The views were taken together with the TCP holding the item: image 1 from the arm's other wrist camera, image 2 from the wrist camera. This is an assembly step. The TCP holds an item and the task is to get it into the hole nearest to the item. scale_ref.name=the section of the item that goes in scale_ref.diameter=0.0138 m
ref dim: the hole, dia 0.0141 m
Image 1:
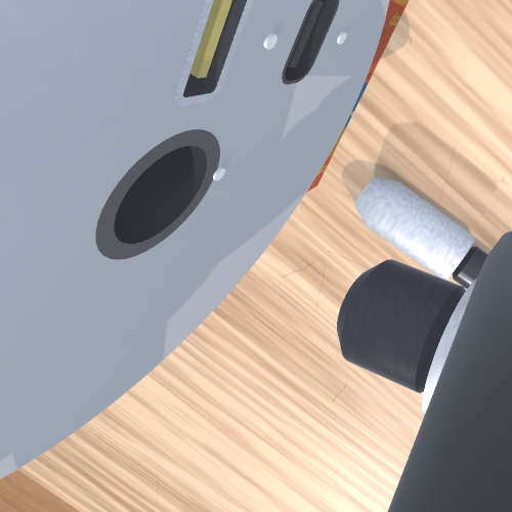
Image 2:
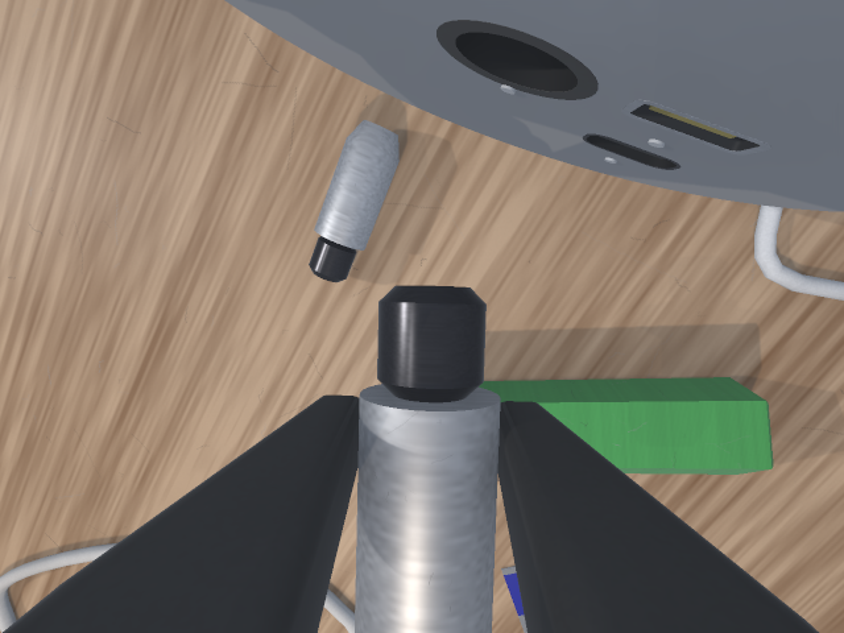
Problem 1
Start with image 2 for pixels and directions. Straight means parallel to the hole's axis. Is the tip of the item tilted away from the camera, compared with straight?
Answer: Yes
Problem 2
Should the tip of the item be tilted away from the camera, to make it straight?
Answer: No
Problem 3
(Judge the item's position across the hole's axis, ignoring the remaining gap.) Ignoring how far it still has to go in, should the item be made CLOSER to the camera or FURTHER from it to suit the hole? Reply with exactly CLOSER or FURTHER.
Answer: CLOSER
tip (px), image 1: (359, 304)
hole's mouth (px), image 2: (515, 64)
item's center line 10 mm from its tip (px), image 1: (428, 333)
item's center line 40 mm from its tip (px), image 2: (424, 586)
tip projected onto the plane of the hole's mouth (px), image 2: (514, 69)
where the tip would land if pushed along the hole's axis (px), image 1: (175, 190)
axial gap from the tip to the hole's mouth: 27 mm
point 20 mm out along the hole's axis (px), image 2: (450, 237)
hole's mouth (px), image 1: (164, 194)
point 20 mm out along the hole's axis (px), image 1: (307, 283)
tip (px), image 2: (432, 286)
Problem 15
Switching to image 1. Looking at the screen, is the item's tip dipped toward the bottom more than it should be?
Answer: Yes
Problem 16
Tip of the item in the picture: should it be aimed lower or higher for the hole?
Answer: higher
